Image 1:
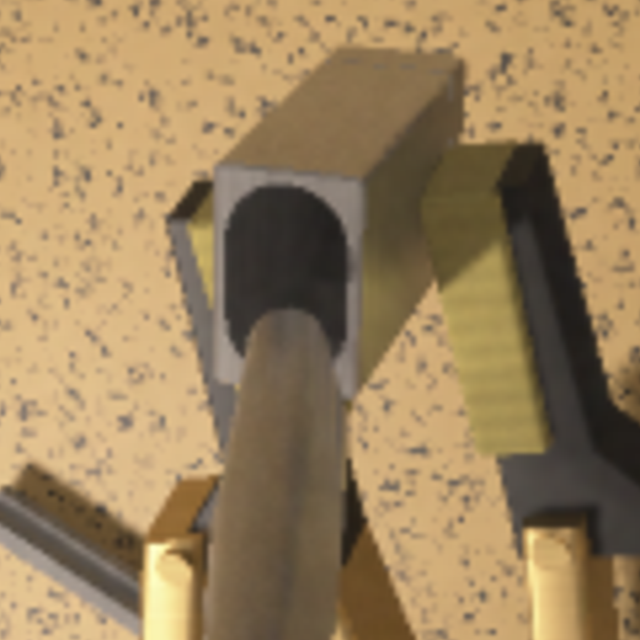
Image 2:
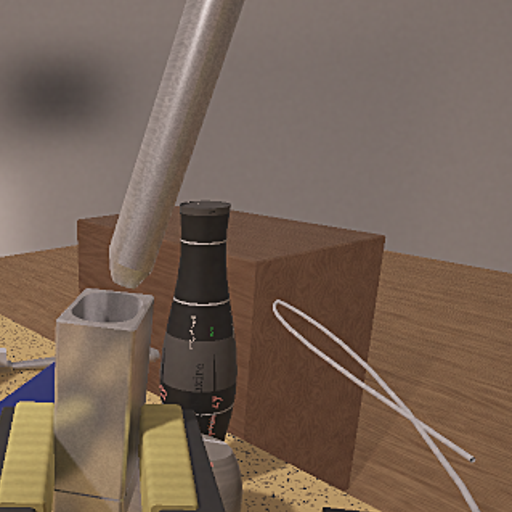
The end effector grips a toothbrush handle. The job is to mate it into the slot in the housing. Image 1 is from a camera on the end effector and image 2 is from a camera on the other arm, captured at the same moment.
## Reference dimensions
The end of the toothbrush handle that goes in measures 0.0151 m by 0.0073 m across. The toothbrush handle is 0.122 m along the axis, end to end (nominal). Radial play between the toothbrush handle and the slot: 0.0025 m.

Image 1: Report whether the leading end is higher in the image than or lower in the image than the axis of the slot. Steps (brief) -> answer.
Leading end at (301, 370), slot at (285, 284)
Gap along the axis ≈ 7.0 mm
Pushed straight in, it lands at (321, 343)
Its miss has a component of 54.6 px down in the image
Scale that way ≈ 9.68 px/mm
Offset = 54.6 / 9.68 = 5.6 mm
Final answer: lower
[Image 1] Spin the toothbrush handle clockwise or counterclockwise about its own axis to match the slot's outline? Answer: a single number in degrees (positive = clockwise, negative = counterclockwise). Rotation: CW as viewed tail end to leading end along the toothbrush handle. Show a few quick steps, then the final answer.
Across its leading end, its midline runs from (278, 376) to (323, 365)
Matched to the slot, that would run from (277, 369) to (324, 371)
So it's rolled about 17° counterclockwise
Final answer: +17
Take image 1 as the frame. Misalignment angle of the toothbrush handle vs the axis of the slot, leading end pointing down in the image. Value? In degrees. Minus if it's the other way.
+4
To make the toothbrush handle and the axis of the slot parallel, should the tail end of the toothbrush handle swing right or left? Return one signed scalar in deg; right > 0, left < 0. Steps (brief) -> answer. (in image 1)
Leading end at (301, 370)
50 mm back along its center line: (272, 591)
If it were straight, that would be at (114, 623)
The difference has a component of 153.6 px right
At about 12.77 px/mm, that's 153.6 / 12.77 = 12.0 mm
Its tail end leans asin(12.0 / 50) = 14° that way, so its leading end points left
Final answer: -14
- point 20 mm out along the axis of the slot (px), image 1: (220, 363)
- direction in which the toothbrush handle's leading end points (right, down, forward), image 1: [0.05, -0.42, 0.91]
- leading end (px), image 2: (123, 280)
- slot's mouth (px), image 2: (108, 306)
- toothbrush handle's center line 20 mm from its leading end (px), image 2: (159, 170)
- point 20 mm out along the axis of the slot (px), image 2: (113, 201)
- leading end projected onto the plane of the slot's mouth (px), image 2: (120, 317)
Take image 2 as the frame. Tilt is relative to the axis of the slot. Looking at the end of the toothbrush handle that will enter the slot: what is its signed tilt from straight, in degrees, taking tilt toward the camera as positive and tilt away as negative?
2°
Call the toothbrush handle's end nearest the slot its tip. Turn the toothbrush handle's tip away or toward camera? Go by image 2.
away
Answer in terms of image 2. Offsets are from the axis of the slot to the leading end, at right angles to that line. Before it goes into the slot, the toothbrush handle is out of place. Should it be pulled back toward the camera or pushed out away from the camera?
Pushed out
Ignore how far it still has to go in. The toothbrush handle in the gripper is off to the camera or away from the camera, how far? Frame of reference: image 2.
To the camera, 6.2 mm.
